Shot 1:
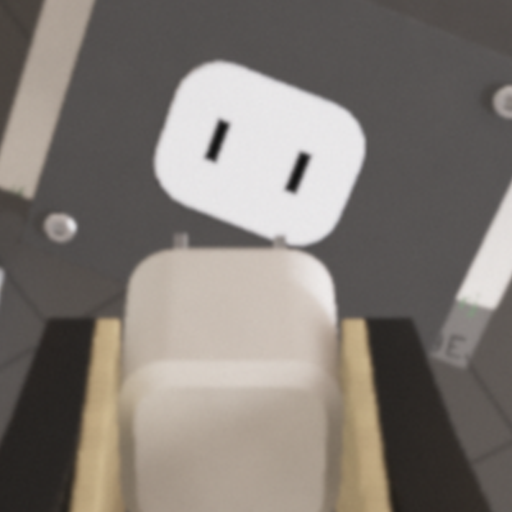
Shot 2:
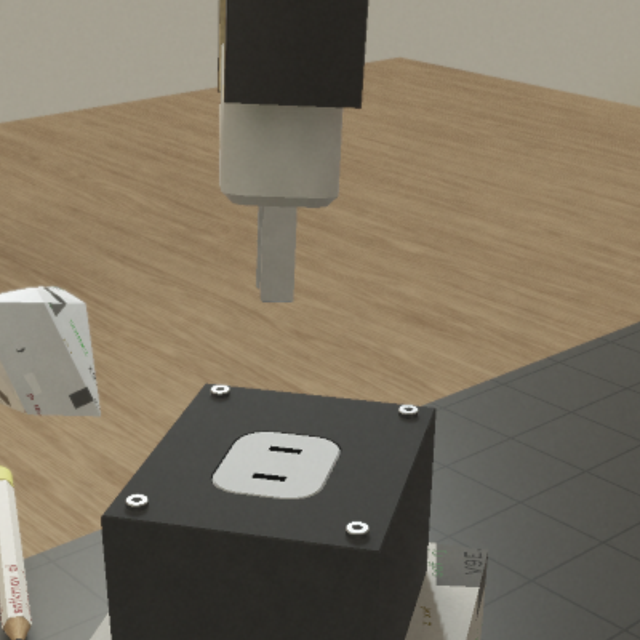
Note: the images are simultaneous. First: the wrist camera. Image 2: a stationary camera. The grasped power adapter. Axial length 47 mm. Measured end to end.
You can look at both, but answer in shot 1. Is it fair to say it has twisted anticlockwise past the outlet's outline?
Yes

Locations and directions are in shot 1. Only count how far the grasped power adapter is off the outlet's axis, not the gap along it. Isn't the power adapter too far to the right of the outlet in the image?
Yes

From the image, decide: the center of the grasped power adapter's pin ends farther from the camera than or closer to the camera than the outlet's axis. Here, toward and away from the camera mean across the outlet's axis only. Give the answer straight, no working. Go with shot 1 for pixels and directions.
closer

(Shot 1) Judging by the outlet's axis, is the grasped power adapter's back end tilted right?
yes

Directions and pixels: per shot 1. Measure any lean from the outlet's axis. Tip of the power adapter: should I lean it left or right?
Right.
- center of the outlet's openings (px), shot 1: (257, 156)
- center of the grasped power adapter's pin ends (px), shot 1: (230, 254)
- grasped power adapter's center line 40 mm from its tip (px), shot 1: (230, 423)
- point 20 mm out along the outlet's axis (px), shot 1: (237, 208)
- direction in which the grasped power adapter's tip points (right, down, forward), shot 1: [0.00, -0.55, 0.84]
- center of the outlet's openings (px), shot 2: (277, 463)
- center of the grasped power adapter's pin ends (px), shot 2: (274, 295)
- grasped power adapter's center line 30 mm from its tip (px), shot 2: (279, 134)
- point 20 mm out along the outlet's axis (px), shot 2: (276, 374)
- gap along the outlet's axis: 3.60 cm
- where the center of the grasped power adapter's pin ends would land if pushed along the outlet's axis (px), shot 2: (275, 460)
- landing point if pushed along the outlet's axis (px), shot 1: (267, 156)
